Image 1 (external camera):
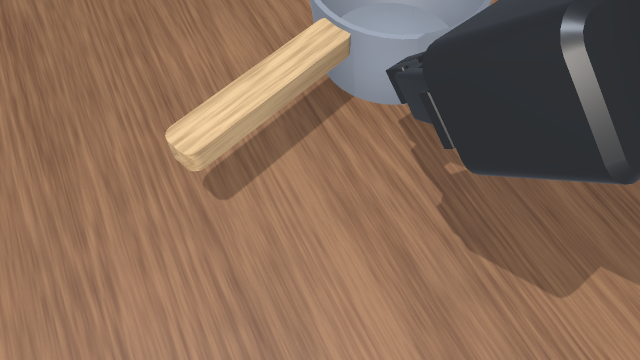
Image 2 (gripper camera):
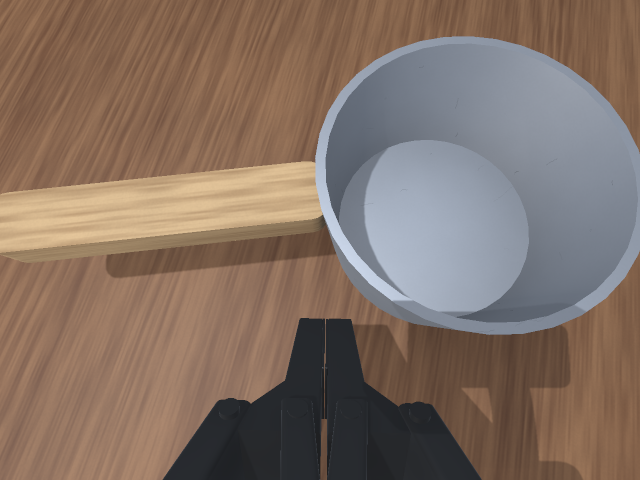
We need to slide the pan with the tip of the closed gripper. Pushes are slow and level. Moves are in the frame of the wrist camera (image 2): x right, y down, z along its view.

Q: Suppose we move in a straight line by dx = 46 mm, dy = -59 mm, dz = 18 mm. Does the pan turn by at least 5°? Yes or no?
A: No
